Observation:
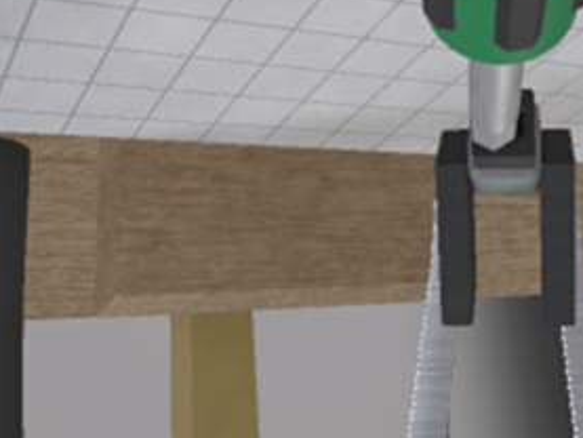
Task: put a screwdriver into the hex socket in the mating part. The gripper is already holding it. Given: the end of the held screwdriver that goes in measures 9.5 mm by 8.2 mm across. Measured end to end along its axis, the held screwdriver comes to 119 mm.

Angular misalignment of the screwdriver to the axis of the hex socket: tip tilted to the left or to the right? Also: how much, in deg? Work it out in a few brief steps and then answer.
Tip at (492,128)
50 mm back along its center line: (499,15)
If it were straight, that would be at (481,39)
The difference has a component of 20.4 px to the right
At about 6.64 px/mm, that's 20.4 / 6.64 = 3.1 mm
Its rear end leans asin(3.1 / 50) = 4° that way, so its tip points to the left
=> 4° left
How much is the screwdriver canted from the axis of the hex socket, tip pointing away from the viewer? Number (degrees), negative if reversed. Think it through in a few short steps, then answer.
Tip at (492,128)
50 mm back along its center line: (499,15)
If it were straight, that would be at (481,39)
The difference has a component of 22.7 px away from the viewer
At about 6.17 px/mm, that's 22.7 / 6.17 = 3.7 mm
Its rear end leans asin(3.7 / 50) = 4° that way, so its tip points toward the viewer
=> -4
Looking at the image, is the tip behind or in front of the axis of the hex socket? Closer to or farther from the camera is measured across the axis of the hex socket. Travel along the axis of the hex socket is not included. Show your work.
Tip at (492,128), hex socket at (503,122)
Gap along the axis ≈ 11.0 mm
Pushed straight in, it lands at (494,142)
Its miss has a component of 19.4 px toward the viewer
Scale that way ≈ 4.6 px/mm
Offset = 19.4 / 4.6 = 4.2 mm
=> In front
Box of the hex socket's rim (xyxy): [483, 101, 523, 143]
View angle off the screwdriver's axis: 20°
